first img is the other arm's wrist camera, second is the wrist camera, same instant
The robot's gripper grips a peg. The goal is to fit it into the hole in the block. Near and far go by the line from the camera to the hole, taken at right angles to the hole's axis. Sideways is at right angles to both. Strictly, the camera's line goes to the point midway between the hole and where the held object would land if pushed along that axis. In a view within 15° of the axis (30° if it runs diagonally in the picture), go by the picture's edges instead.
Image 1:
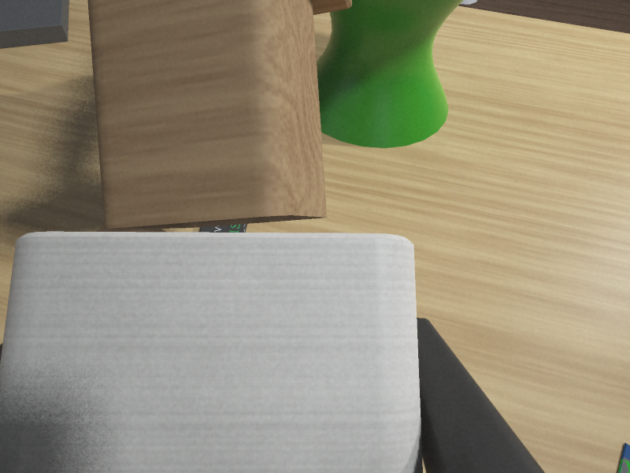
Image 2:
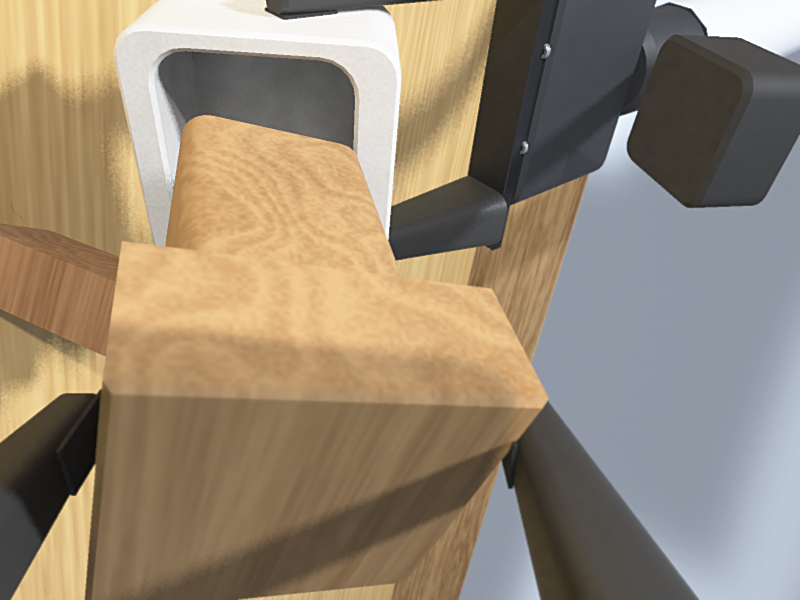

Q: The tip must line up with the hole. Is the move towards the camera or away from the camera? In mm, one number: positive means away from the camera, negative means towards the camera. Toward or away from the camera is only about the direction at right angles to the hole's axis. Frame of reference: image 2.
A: -8.6
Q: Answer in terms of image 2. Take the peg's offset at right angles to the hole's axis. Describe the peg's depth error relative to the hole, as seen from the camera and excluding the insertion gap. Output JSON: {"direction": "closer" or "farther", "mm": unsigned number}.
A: {"direction": "farther", "mm": 8.6}
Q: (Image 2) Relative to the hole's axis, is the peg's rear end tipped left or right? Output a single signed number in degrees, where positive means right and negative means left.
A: +13
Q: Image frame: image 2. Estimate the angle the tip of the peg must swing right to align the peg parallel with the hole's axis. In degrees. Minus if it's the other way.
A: +13
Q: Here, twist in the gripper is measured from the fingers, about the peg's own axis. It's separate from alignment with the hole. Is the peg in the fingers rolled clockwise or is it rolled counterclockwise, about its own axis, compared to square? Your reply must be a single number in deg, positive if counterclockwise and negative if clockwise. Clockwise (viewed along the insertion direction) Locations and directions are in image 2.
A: -21
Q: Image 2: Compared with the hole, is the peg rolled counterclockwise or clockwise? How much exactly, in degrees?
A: 16 deg clockwise
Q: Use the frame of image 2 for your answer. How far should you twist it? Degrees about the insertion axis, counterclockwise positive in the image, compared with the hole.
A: +16
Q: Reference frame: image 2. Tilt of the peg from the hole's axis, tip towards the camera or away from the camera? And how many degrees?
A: 0 deg
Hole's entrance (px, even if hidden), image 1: (268, 260)
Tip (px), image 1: (227, 222)
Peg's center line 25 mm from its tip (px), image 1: (220, 114)
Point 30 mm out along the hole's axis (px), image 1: (270, 137)
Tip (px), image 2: (261, 204)
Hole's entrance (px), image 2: (259, 153)
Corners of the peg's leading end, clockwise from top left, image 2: (185, 109), (364, 149), (318, 276), (163, 258)
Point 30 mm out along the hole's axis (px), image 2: (239, 217)
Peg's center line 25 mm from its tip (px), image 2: (270, 271)
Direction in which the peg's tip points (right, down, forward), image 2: [-0.24, -0.68, 0.69]
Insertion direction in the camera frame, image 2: [-0.04, -0.63, 0.78]
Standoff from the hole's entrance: 8.7 mm
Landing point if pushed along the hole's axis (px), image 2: (266, 187)
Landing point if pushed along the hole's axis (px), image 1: (226, 260)
